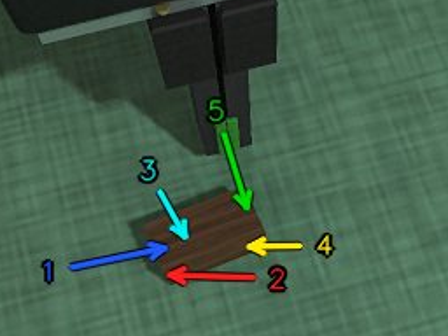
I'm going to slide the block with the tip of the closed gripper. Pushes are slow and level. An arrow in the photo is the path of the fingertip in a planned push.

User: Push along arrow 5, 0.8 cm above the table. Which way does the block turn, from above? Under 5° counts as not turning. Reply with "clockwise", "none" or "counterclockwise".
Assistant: clockwise
